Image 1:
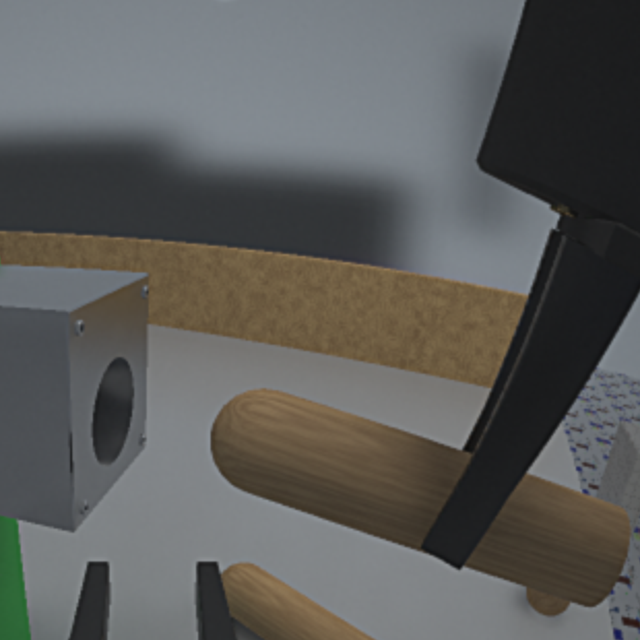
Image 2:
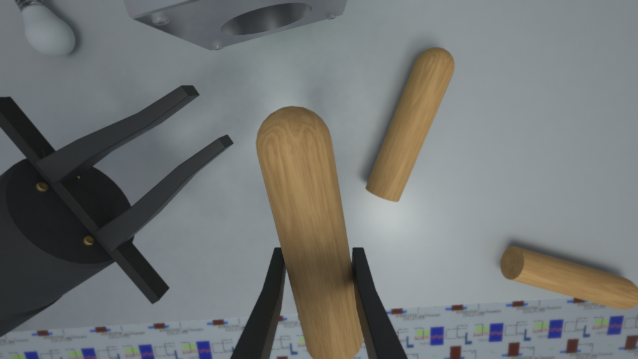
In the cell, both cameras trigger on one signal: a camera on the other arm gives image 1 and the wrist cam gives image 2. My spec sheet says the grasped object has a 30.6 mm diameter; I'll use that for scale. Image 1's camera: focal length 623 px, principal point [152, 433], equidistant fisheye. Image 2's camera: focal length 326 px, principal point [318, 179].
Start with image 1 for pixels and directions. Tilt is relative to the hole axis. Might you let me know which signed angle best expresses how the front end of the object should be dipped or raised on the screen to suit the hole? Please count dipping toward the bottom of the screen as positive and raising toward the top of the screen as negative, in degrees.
+9°
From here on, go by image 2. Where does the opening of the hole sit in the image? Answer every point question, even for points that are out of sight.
[266, 20]
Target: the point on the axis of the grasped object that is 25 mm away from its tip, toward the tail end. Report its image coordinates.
[298, 167]
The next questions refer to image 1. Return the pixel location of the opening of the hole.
[114, 411]
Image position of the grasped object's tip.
[214, 425]
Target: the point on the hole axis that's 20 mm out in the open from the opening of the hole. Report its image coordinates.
[176, 421]
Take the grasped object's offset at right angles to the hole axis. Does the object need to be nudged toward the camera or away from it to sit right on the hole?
Away from it
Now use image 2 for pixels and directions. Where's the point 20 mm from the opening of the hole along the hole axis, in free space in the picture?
[281, 76]
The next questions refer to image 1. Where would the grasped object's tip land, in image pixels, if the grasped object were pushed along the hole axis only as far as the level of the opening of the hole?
[113, 410]
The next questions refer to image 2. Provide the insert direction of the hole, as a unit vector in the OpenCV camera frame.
[-0.24, -0.94, -0.25]
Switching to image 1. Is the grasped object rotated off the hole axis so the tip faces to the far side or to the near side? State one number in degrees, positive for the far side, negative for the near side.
1
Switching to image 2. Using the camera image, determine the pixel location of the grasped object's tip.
[286, 107]
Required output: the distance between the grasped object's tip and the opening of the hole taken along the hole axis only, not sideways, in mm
31.9
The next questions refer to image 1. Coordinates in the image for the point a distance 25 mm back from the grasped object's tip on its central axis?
[295, 452]
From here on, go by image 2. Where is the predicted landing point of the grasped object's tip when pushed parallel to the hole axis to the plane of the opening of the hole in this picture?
[263, 20]
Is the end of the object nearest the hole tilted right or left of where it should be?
right
